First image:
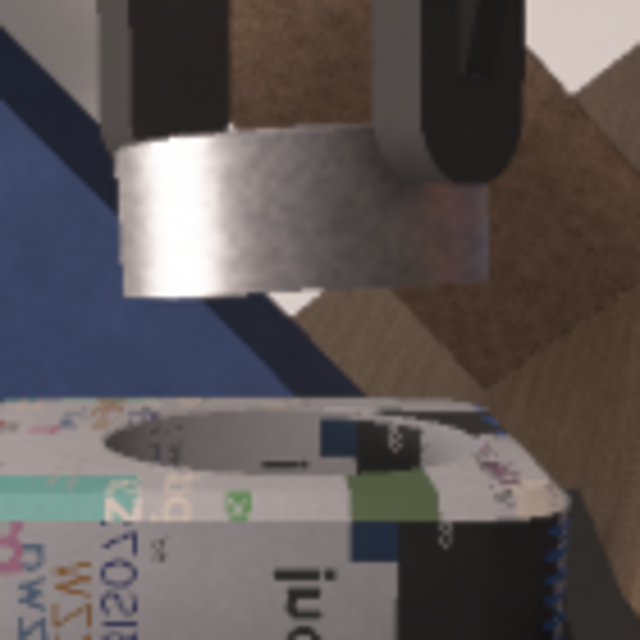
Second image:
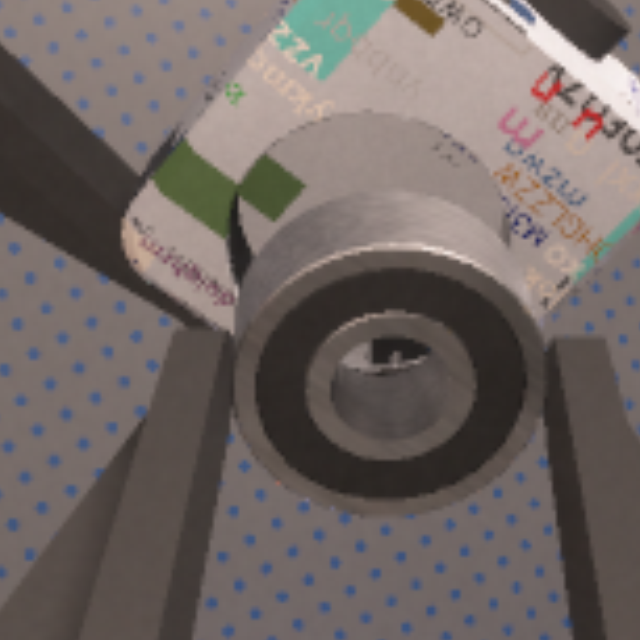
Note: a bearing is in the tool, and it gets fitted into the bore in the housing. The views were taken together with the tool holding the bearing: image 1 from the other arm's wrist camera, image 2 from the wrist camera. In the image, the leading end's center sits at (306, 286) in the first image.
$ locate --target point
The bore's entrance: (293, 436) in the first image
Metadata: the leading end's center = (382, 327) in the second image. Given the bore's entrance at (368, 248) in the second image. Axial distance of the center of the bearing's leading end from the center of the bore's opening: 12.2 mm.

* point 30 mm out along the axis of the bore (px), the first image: (295, 69)
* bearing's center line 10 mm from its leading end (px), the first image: (301, 166)
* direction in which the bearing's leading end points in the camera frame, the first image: [0.05, 0.98, 0.19]
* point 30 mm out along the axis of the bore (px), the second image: (360, 393)
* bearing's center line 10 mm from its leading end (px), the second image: (389, 377)
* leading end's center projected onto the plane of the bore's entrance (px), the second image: (384, 273)
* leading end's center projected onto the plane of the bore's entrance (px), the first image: (305, 429)
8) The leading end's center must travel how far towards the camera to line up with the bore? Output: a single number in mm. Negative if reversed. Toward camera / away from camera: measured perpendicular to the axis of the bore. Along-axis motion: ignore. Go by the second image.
2.9
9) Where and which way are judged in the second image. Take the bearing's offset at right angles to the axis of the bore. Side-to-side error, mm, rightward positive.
1.9 mm
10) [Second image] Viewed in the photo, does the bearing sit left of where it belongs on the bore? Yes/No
No
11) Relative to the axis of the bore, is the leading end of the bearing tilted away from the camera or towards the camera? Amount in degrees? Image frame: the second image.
0°
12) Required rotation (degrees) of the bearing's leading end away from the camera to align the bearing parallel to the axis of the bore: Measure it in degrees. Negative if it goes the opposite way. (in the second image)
0
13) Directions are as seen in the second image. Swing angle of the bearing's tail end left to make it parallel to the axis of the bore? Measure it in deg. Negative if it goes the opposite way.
5
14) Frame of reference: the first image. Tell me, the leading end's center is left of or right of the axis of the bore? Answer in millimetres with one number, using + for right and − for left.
1.0
